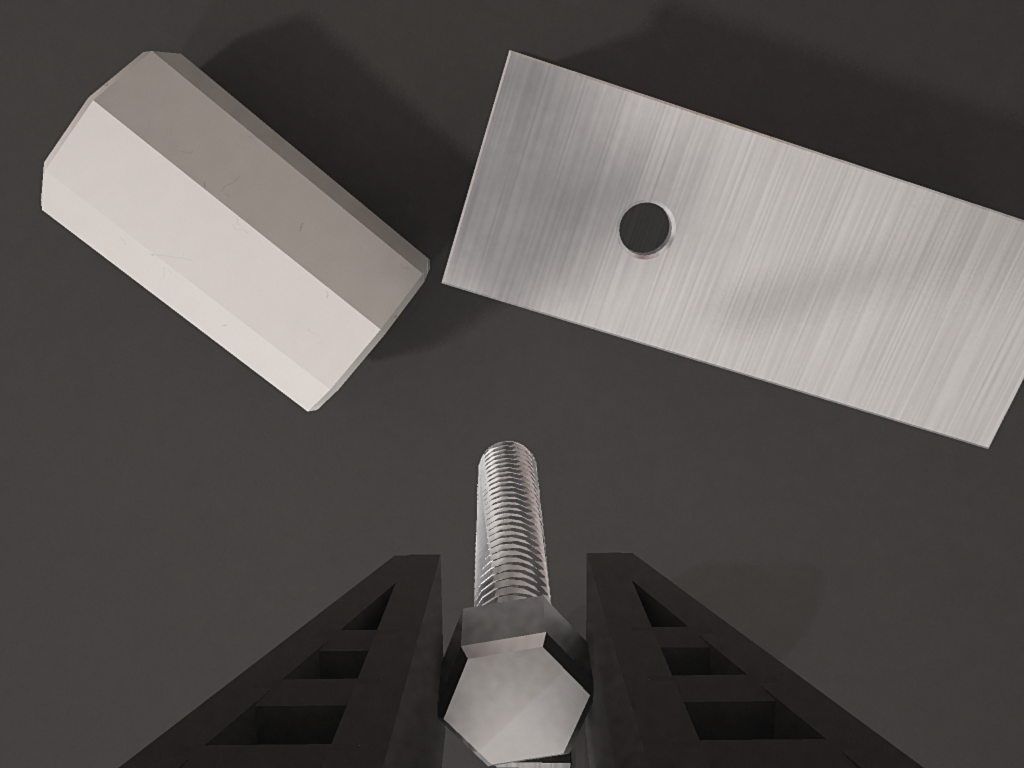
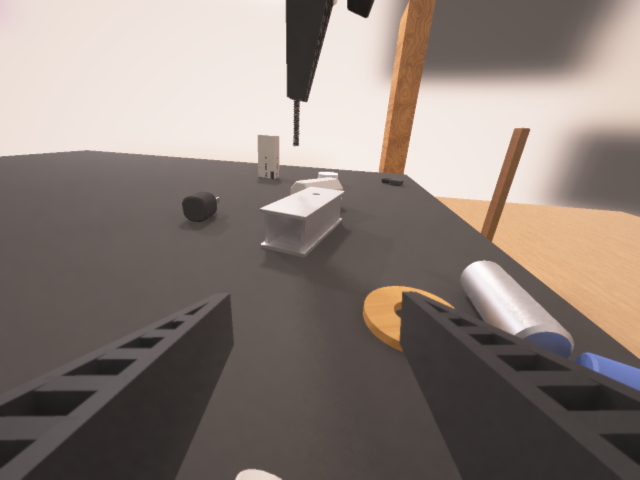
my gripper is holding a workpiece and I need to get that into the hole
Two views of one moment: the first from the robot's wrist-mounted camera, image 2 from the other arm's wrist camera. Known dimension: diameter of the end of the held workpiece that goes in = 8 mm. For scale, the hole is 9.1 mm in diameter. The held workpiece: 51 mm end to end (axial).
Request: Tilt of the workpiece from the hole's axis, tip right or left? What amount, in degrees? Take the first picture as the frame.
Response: left, 1.0 degrees

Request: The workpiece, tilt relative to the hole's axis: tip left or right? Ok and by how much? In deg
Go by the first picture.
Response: left, 1.0 degrees

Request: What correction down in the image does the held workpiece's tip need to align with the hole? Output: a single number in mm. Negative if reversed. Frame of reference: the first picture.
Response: -25.8

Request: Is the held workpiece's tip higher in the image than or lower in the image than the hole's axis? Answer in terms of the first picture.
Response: lower

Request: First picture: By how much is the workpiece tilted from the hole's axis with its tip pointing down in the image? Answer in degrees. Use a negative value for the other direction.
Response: -0.4

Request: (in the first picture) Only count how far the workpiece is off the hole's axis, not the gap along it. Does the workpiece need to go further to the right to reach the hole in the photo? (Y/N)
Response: Y
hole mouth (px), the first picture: (646, 229)
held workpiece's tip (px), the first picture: (507, 466)
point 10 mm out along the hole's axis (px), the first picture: (654, 238)
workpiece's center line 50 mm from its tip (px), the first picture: (516, 701)
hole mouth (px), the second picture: (316, 194)
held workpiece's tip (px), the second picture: (296, 146)
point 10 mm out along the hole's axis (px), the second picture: (317, 184)
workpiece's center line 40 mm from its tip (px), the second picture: (296, 102)
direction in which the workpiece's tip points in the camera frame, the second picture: [-0.05, 0.91, 0.41]
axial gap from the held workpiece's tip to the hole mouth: 42.8 mm
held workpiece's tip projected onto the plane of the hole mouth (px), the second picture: (294, 187)
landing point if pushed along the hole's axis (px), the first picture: (507, 373)
